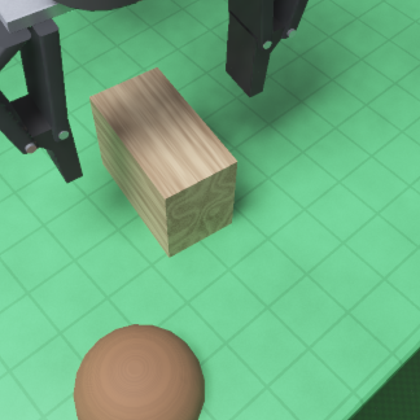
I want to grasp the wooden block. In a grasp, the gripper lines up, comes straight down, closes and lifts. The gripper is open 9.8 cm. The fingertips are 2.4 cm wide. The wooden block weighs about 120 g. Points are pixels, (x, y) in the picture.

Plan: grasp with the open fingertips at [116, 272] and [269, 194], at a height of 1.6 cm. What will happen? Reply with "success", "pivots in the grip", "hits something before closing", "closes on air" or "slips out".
success
